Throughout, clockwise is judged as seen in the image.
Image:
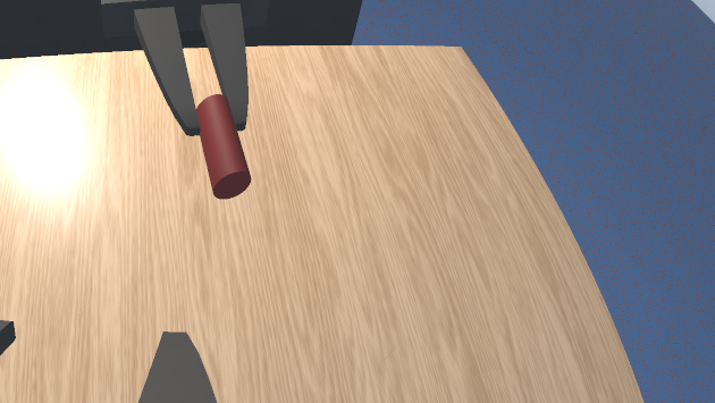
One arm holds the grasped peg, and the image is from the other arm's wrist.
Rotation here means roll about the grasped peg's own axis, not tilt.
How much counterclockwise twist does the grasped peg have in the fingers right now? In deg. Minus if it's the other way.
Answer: -21
